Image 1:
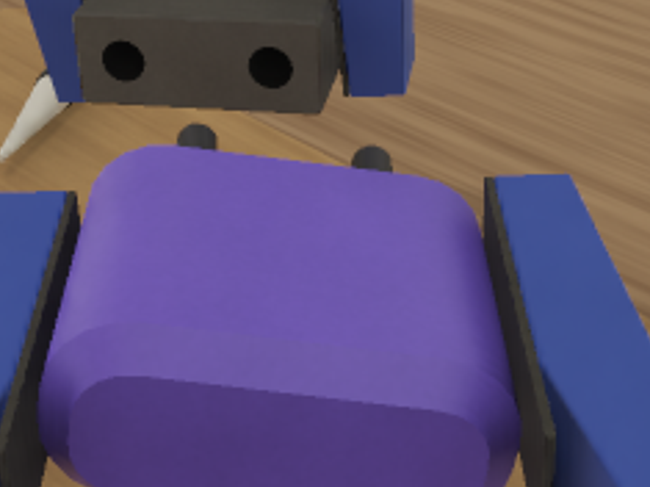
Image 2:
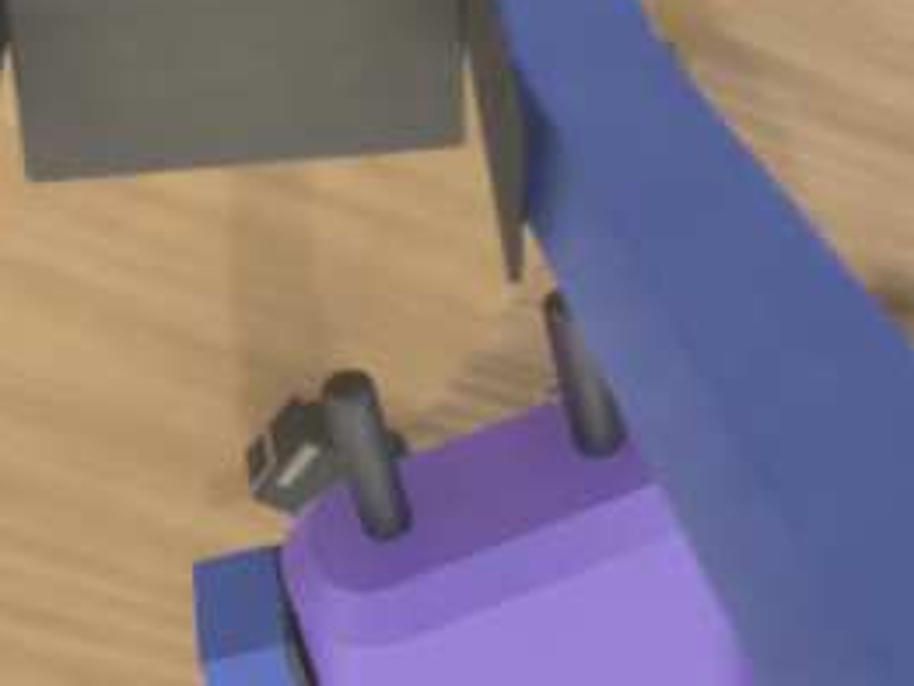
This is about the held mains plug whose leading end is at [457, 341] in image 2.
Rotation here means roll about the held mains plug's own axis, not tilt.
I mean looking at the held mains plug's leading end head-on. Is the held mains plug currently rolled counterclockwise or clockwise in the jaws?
Counterclockwise
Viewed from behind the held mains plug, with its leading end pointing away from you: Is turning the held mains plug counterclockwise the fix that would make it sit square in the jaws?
Yes
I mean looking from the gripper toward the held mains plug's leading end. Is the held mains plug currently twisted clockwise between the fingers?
Yes
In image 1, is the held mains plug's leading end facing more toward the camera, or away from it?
Away
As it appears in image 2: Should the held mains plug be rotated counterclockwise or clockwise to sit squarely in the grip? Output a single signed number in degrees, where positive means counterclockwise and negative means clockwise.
-10
